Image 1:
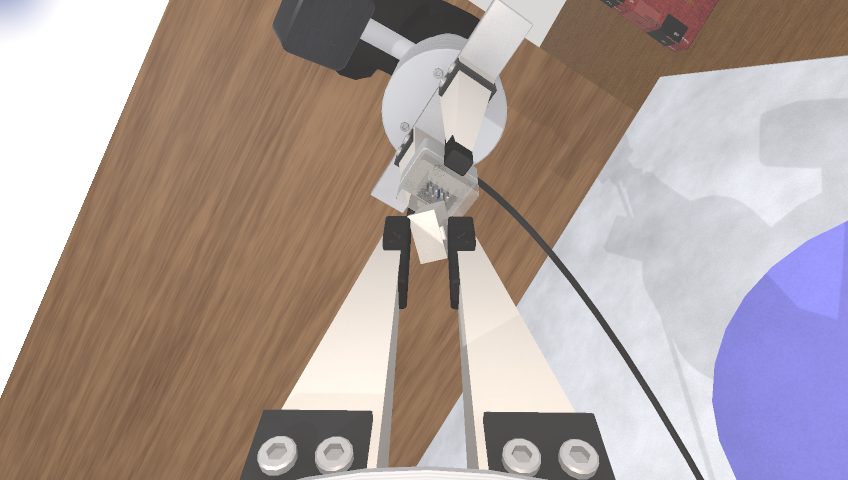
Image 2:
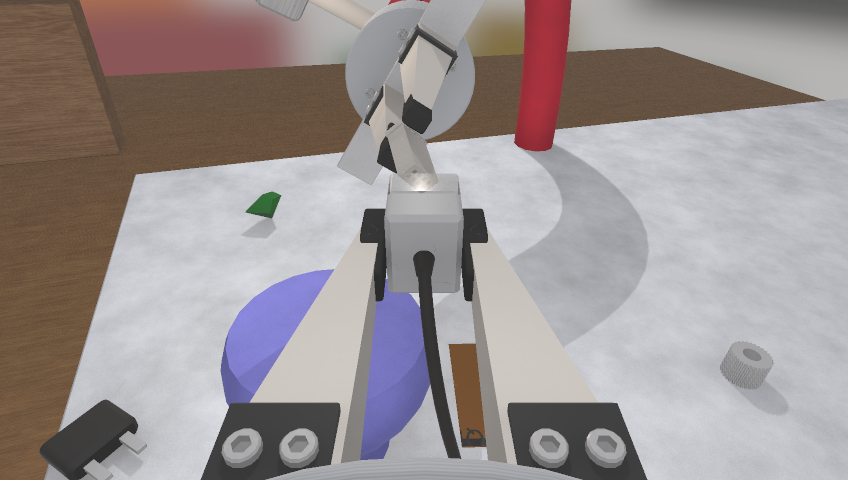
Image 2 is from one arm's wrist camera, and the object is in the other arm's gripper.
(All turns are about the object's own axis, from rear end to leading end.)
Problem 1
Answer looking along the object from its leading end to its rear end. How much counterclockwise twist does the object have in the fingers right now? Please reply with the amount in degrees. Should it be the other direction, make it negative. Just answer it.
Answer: -16
